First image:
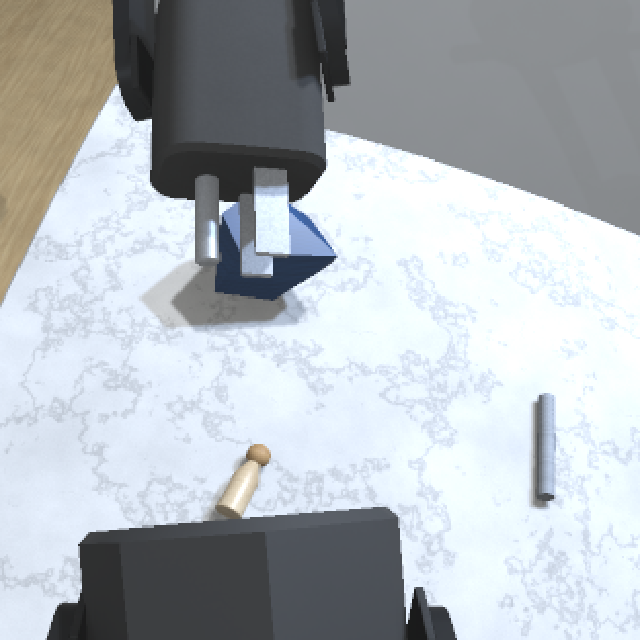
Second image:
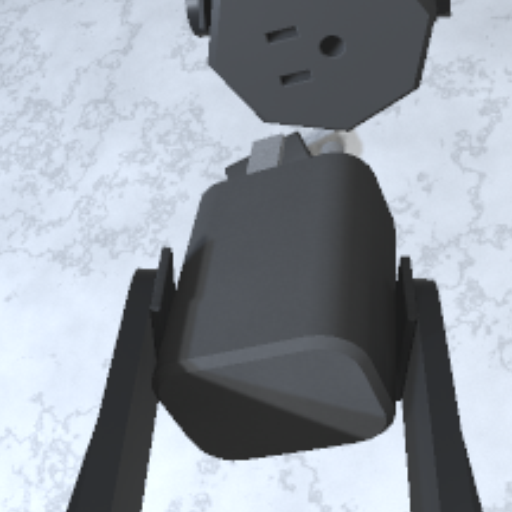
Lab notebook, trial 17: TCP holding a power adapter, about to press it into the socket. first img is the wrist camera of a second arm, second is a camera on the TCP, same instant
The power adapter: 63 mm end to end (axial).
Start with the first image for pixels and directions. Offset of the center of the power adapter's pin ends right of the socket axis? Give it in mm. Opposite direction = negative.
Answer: +0.4
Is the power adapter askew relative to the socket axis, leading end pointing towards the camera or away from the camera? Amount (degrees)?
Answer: Away, 0.7°
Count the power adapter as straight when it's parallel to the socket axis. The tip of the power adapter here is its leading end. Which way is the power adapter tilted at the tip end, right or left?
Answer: Left
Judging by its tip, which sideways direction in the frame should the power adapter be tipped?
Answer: Right
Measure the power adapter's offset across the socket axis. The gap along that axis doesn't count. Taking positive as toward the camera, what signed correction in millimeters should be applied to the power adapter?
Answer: -2.5 mm
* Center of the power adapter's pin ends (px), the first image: [238, 265]
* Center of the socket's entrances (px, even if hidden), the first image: [258, 518]
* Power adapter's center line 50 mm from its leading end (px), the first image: [234, 51]
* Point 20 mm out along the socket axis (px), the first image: [249, 411]
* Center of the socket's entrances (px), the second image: [309, 52]
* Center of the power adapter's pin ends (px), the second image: [305, 157]
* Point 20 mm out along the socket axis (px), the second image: [309, 94]
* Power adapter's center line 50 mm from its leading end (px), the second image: [280, 345]
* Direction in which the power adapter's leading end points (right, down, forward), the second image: [0.09, -0.58, 0.81]
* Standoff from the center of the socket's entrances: 47.9 mm
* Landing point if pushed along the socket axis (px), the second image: [306, 44]
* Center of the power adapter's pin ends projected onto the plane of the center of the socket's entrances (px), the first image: [260, 517]
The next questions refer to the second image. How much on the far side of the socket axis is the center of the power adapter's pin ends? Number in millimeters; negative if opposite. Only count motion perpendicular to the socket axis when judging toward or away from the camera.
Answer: -2.4
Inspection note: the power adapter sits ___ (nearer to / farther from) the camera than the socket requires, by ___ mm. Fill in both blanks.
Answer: Nearer to, 2.4 mm
